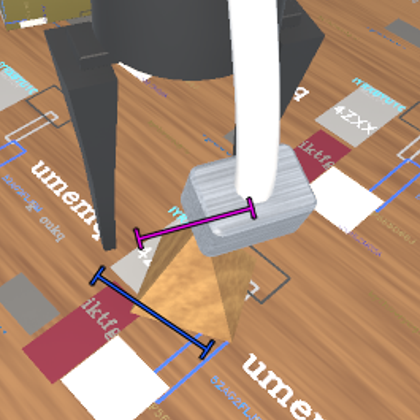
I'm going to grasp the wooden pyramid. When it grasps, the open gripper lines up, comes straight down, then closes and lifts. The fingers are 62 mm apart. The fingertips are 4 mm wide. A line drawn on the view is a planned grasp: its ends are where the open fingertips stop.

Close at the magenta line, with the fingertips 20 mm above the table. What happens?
A finger catches its edge, and pushes it aside.
